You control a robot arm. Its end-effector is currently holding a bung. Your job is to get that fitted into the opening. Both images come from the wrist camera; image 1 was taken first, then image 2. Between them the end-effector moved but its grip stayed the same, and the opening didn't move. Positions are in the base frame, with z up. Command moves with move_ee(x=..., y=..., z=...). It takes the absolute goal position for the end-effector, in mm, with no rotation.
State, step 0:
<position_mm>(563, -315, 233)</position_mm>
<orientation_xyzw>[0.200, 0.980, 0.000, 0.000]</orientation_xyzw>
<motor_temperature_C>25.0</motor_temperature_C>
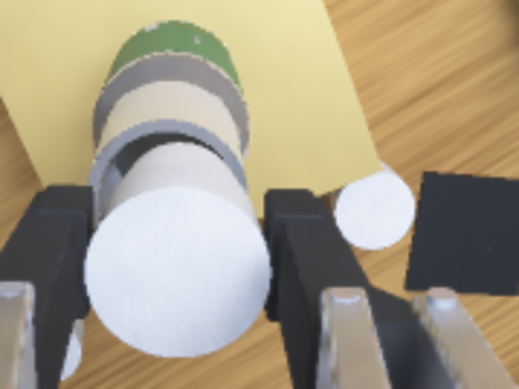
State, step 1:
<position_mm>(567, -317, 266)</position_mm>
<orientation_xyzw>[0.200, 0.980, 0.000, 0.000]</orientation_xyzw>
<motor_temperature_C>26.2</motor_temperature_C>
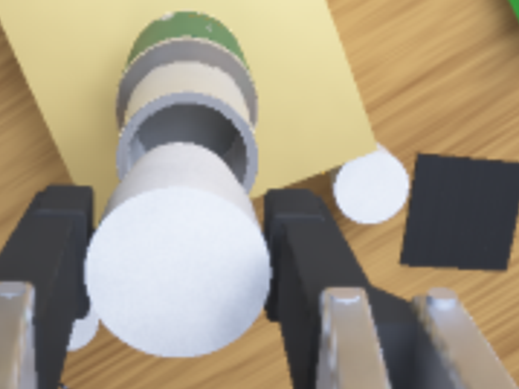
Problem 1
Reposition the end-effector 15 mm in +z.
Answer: move_ee(x=567, y=-317, z=281)
